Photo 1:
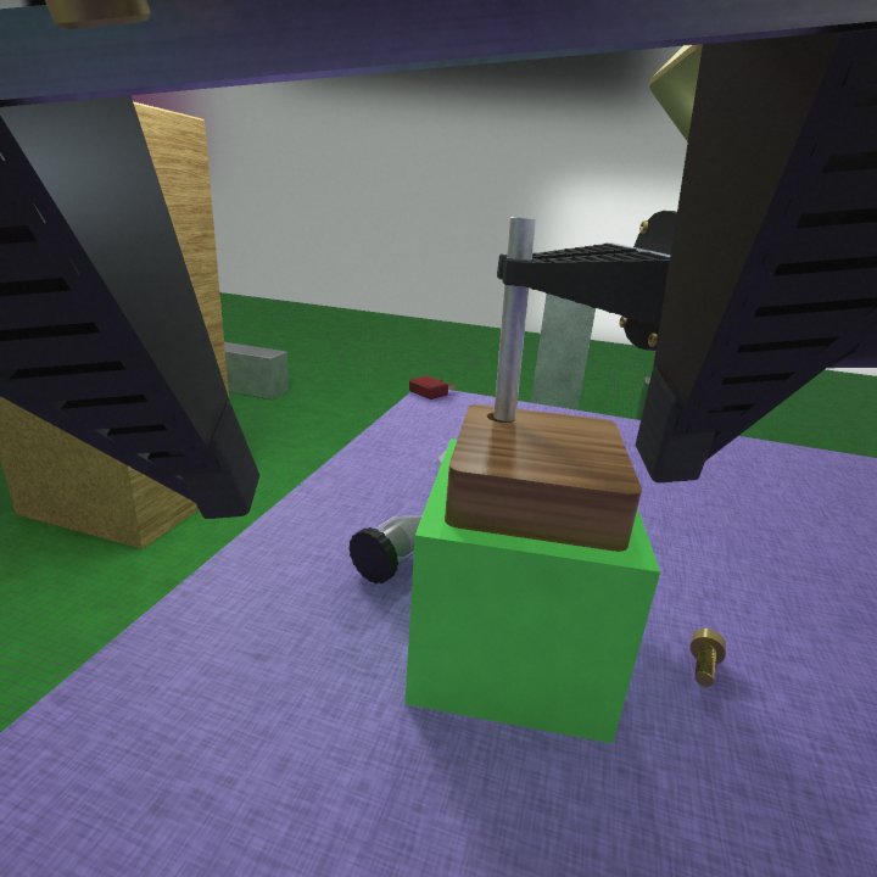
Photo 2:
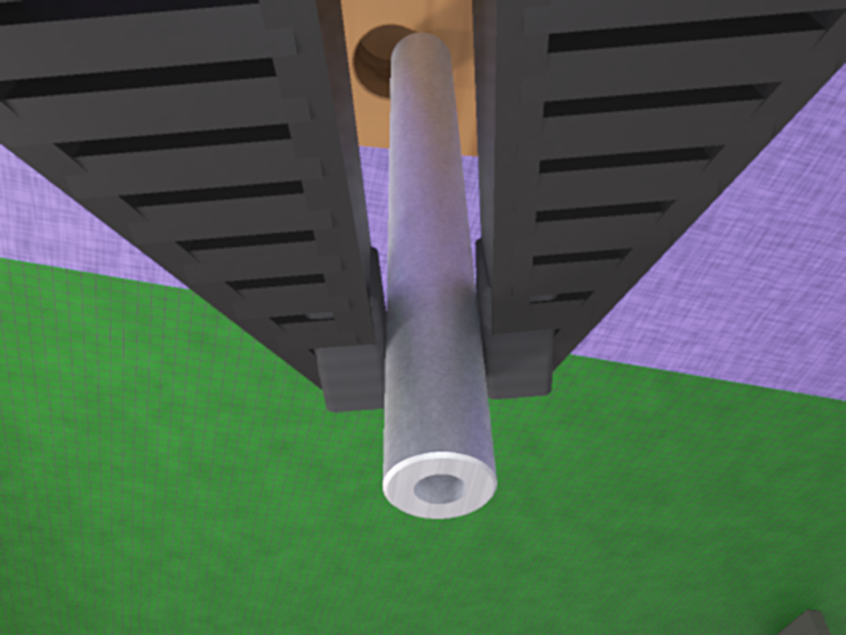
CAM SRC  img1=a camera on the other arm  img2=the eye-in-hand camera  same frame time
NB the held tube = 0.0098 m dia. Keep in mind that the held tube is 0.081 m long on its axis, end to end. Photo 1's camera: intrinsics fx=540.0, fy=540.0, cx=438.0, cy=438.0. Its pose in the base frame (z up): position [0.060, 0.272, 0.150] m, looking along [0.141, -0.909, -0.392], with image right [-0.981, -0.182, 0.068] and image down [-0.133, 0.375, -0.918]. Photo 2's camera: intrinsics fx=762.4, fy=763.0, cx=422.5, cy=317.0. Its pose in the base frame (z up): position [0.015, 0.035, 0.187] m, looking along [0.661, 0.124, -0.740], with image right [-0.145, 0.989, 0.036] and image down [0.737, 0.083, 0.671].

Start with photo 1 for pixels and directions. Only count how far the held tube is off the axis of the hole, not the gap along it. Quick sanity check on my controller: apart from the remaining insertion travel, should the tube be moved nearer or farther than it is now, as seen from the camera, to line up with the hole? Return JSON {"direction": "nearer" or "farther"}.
{"direction": "farther"}
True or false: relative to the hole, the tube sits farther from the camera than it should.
False
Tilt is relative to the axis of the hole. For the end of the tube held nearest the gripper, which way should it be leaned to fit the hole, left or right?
right
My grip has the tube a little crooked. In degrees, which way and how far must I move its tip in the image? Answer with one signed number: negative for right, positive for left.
2°
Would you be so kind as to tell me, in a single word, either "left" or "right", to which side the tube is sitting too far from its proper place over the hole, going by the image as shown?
right
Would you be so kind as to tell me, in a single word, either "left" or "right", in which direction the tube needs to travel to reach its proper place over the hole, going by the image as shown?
left
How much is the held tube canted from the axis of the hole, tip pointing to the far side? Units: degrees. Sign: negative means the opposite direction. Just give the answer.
-1
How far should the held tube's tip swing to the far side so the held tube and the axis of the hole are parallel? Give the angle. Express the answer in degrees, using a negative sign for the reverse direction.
1
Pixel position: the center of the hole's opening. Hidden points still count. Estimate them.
(501, 417)
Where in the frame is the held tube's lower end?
(504, 417)
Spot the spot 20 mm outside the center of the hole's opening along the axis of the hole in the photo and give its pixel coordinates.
(506, 374)
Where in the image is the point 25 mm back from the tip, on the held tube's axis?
(509, 361)
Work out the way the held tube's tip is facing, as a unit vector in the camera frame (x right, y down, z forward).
[-0.04, 0.92, 0.38]
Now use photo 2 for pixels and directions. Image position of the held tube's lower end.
(421, 61)
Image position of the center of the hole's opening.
(392, 63)
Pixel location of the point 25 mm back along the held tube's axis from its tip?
(424, 142)
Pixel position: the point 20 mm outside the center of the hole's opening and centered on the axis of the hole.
(392, 121)
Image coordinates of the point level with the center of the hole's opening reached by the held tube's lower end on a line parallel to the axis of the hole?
(420, 56)
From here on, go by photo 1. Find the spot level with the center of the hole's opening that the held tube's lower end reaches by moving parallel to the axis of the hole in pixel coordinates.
(504, 421)
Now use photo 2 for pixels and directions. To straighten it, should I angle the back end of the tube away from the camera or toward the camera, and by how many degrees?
Toward the camera, 2 degrees
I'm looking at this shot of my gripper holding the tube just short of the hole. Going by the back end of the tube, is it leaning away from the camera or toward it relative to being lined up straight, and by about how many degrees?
Away from the camera, 2°
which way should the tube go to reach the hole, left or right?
left
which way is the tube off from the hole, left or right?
right
